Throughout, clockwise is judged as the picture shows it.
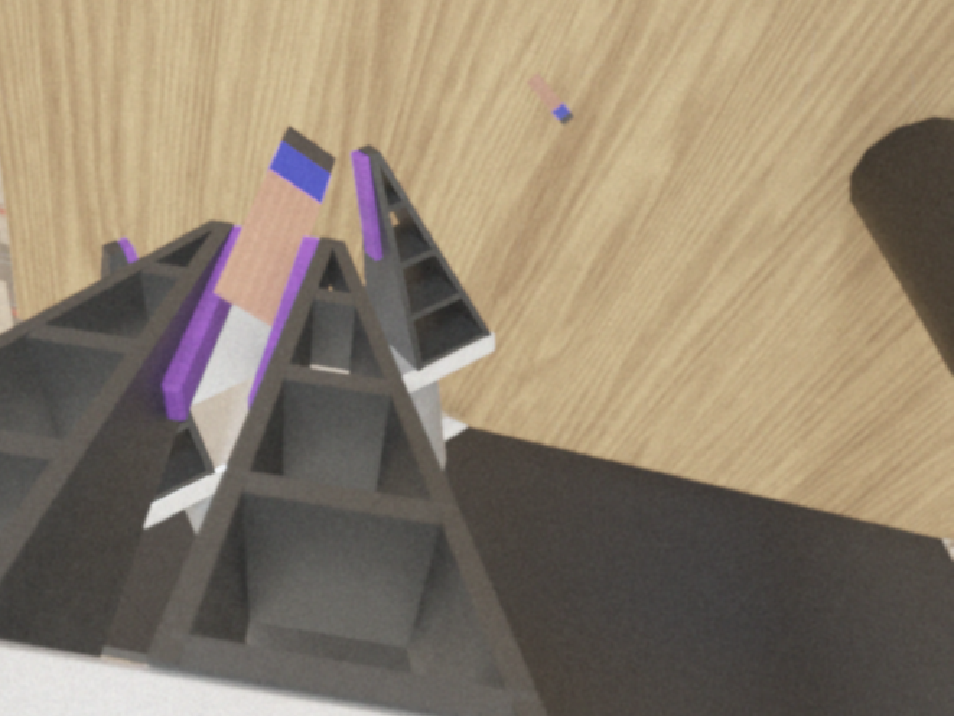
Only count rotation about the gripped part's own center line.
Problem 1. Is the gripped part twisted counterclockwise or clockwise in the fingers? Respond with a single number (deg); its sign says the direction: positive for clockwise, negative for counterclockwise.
31

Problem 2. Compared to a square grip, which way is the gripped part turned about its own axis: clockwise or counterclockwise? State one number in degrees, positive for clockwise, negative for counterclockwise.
31

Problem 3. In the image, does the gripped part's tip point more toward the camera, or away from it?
Away
